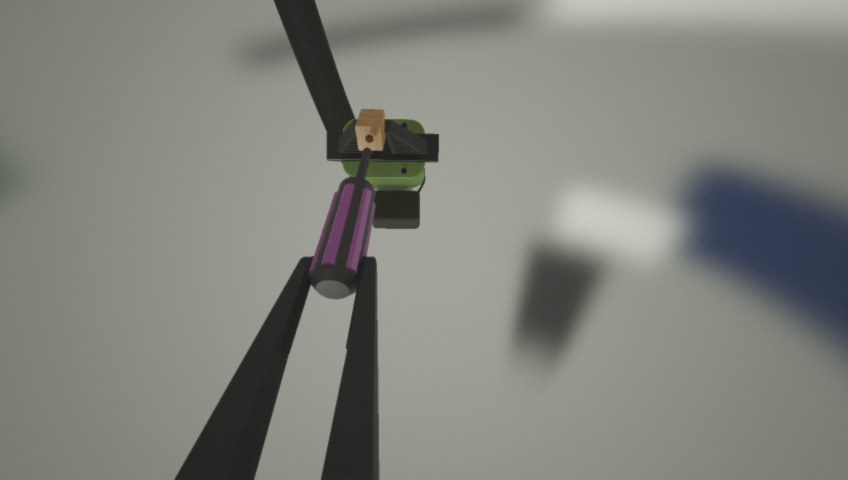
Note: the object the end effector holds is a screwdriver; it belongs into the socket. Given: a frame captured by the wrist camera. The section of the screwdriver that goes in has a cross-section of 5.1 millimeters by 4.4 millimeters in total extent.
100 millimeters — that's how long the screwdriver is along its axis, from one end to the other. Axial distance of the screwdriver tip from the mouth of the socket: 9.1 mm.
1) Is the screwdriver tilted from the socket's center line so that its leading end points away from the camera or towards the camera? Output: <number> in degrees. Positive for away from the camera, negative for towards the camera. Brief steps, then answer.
If it were straight, the screwdriver would be seen about 32° from end-on
It's seen about 32° from end-on
Its tail end leans 32 - 32 = 0°
=> 0
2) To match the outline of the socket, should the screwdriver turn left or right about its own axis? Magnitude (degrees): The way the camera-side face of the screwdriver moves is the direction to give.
Can't tell exactly from this view: probably between 22° left and 10° right. I'd look again from closer, or from another side.
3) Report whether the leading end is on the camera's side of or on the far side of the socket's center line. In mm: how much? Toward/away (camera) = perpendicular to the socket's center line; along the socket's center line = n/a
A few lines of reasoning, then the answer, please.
Leading end at [367, 150], socket at [369, 138]
Gap along the axis ≈ 9.1 mm
Pushed straight in, it lands at [369, 142]
Its miss has a component of 3.9 px away from the camera
Scale that way ≈ 1.45 px/mm
Offset = 3.9 / 1.45 = 2.7 mm
=> far side, 2.7 mm
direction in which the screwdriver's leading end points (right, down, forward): [0.00, -0.72, 0.69]
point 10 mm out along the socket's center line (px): [367, 147]
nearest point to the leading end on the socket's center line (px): [367, 146]
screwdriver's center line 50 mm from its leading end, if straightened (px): [354, 204]
